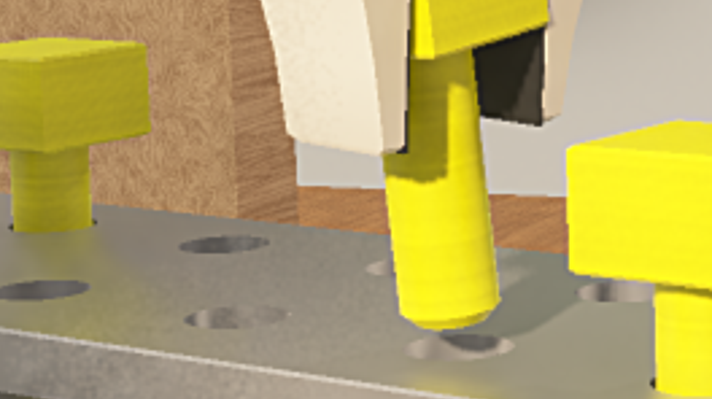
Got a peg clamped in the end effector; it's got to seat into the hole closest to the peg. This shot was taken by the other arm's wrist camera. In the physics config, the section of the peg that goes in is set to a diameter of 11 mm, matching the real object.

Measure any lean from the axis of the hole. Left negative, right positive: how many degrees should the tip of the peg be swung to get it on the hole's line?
-4°
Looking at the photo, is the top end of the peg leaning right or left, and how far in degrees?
Left, 4°
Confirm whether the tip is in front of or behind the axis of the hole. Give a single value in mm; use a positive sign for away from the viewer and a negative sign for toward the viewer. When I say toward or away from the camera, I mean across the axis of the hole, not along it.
-0.5
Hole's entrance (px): (457, 347)
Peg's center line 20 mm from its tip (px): (431, 142)
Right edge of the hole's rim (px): (513, 344)
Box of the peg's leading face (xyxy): [416, 309, 487, 329]
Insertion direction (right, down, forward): [0.02, 0.99, 0.13]
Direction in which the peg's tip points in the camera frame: [0.10, 0.98, 0.18]
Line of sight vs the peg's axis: 75°
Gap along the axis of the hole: 3.3 mm
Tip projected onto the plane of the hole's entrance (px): (452, 348)
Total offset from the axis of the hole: 0.7 mm
